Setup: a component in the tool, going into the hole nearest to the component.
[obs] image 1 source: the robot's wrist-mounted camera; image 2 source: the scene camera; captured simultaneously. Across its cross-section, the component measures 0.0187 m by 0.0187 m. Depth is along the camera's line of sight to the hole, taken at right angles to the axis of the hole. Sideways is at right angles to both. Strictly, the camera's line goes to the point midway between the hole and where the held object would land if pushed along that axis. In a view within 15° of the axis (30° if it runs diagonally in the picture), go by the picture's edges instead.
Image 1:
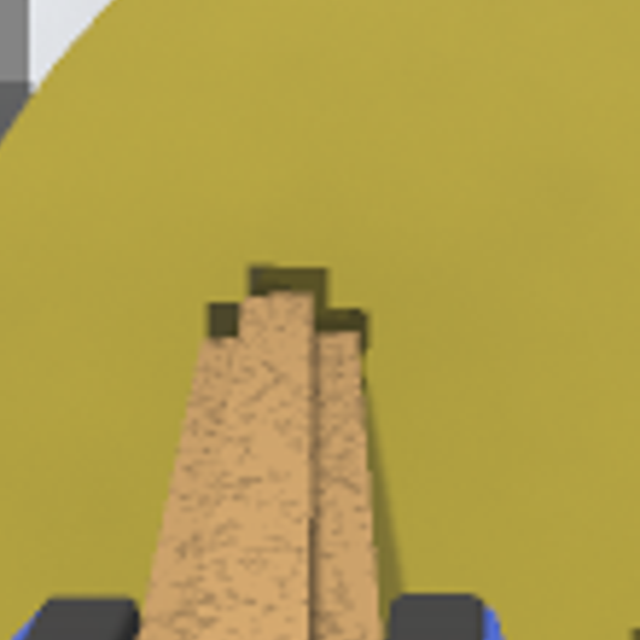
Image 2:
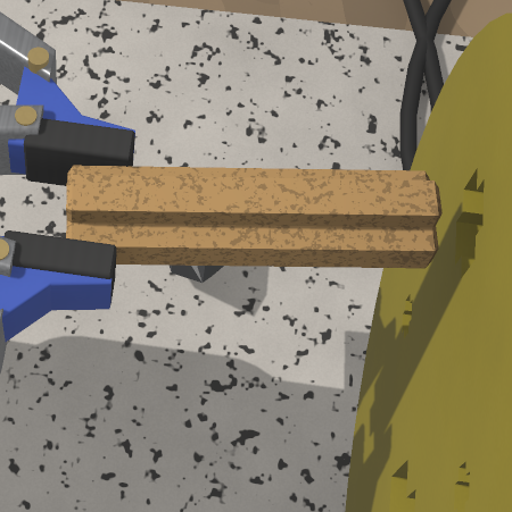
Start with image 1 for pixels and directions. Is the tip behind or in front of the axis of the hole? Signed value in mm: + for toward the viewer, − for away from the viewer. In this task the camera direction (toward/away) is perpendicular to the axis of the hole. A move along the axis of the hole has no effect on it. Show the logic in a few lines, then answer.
Image 1: tip at (281, 363), hole at (286, 344)
Image 2: tip at (430, 219), hole at (469, 223)
Let g be the gap along the axis, d the offset away from image 1's camera, and s the offset to the right in image 1
s ≈ 0.4 mm
In image 1 it looks 2.4 mm out along the axis: 0.4 g + 0.92 d = 2.4
In image 2 it looks 7.7 mm out along the axis: 0.97 g + 0.23 d - 0.02 s = 7.7
Solving: g = 8.2 mm, d = -0.9 mm
Final answer: 0.9
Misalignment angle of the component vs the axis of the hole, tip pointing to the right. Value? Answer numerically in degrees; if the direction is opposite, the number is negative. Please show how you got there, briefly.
Tip at (281, 363)
50 mm back along its center line: (268, 581)
If it were straight, that would be at (189, 582)
The difference has a component of 71.6 px to the right
At about 11.37 px/mm, that's 71.6 / 11.37 = 6.3 mm
Its tail end leans asin(6.3 / 50) = 7° that way, so its tip points to the left
Final answer: -7
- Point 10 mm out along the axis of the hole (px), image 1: (273, 374)
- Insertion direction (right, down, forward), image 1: [0.00, -0.25, 0.97]
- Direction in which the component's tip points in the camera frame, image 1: [-0.13, -0.25, 0.96]
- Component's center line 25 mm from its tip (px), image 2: (310, 217)
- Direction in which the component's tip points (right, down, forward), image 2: [1.00, 0.01, 0.04]
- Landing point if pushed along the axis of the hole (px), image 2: (470, 224)
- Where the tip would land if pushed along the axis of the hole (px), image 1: (292, 338)
